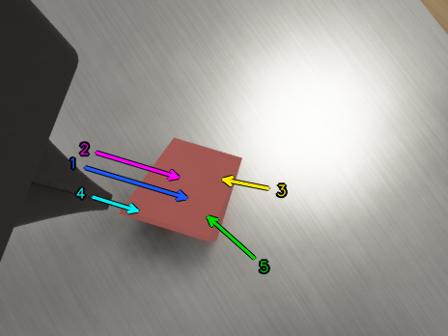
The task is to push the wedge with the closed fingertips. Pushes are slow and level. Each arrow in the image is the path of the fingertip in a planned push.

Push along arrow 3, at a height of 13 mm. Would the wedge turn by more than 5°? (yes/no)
yes
